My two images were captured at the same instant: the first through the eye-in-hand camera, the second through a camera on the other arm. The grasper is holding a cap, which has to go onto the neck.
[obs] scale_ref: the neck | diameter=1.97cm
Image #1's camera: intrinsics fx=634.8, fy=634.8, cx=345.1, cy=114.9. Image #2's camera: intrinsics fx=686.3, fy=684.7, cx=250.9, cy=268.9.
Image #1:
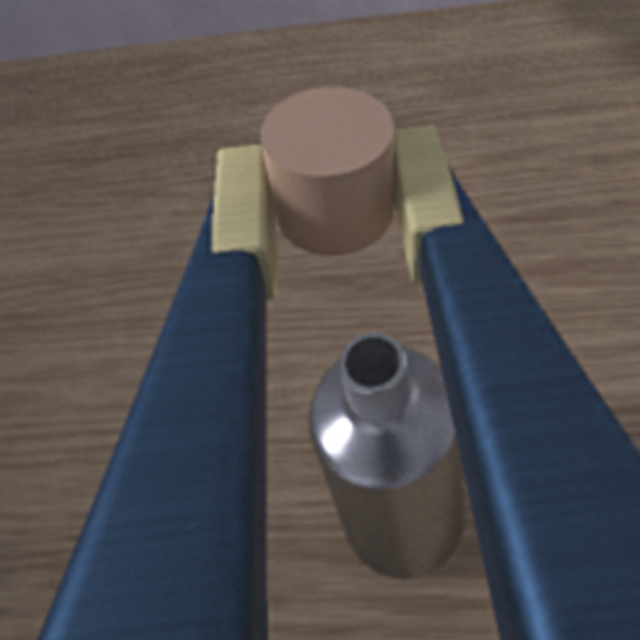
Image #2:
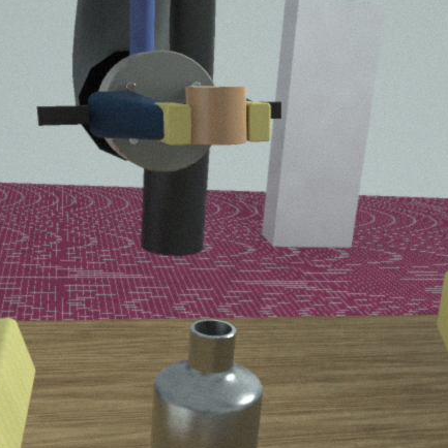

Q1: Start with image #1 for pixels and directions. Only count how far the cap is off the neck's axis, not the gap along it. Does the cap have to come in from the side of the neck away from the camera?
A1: No
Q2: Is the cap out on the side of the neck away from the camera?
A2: No
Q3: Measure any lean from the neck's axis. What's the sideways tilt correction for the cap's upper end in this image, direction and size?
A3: Left, 4.0°
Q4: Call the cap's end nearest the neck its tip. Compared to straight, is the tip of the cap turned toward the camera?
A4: No
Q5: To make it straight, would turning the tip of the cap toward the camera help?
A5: Yes
